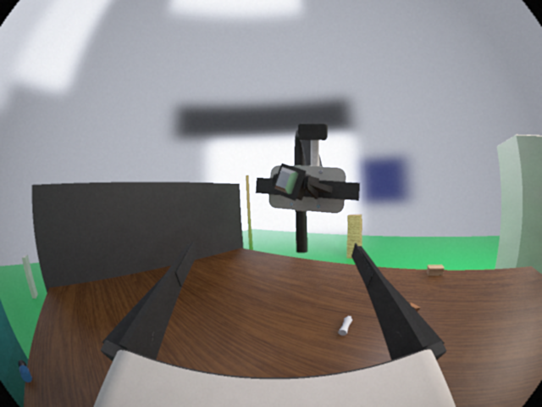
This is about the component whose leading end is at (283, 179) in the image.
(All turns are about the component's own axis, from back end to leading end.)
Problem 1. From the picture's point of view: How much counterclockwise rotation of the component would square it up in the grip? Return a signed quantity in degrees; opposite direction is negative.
17
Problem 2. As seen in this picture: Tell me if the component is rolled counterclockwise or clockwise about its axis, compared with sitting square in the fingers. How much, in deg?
Clockwise, 17°
